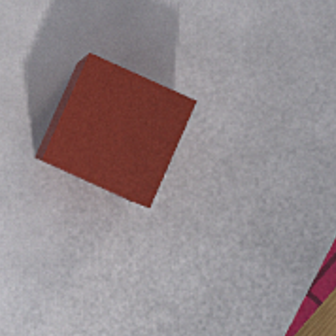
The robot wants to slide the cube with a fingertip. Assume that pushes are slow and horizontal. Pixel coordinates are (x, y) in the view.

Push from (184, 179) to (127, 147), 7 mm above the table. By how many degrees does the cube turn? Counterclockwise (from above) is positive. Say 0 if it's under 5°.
0
